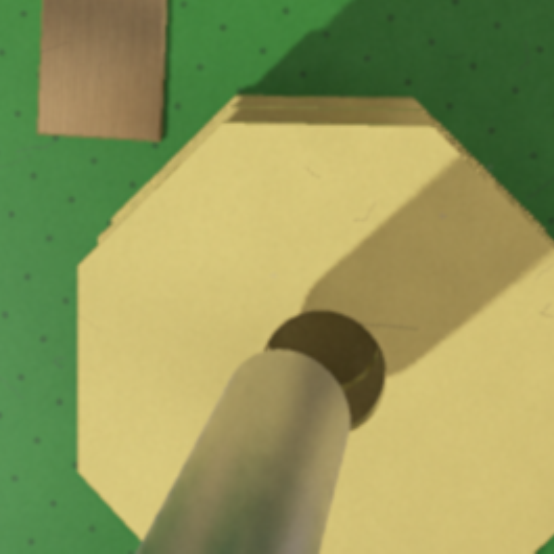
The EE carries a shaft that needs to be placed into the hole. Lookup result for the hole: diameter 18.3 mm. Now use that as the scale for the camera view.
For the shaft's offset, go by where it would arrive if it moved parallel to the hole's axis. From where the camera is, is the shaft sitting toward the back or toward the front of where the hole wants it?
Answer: back
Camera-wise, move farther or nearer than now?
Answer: Nearer
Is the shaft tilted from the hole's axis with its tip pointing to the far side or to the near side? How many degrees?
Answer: Near side, 1.4°
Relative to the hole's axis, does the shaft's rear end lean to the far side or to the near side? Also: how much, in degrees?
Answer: Far side, 1.4°
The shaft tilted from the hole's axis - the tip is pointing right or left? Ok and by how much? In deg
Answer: Right, 9.3°
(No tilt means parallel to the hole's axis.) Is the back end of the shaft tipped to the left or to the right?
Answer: left
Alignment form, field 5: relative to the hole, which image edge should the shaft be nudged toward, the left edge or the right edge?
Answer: Right edge
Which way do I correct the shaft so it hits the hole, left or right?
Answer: right
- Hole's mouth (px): (323, 373)
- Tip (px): (285, 413)
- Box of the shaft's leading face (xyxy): [223, 349, 349, 478]
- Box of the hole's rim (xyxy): [260, 310, 386, 436]
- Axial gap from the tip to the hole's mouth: 11.2 mm
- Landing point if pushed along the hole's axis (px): (287, 377)
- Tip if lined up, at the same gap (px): (324, 408)
